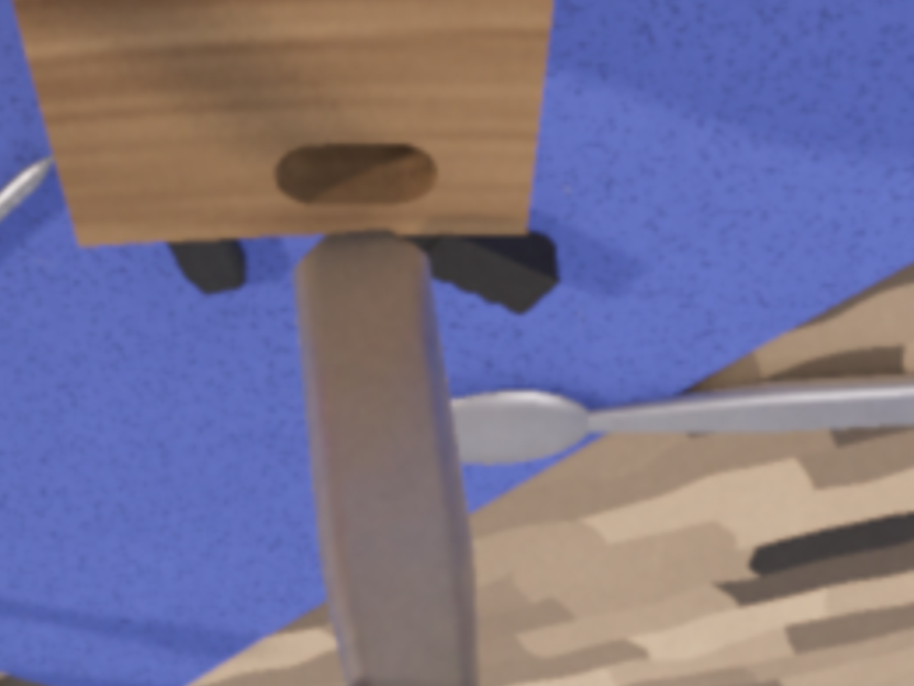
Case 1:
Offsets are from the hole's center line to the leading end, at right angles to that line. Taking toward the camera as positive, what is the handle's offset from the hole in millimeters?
-5.1 mm

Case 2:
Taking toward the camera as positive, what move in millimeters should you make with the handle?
5.1 mm

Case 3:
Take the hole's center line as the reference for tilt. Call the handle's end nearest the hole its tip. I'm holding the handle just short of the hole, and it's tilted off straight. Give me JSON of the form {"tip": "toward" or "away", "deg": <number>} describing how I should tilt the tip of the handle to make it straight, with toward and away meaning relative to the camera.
{"tip": "away", "deg": 5}

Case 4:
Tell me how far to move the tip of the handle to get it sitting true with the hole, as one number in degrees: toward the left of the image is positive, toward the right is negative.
-6°

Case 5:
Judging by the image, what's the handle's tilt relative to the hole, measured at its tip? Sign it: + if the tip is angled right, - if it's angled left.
-6°

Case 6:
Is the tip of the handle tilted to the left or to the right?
The tip is tilted to the left.
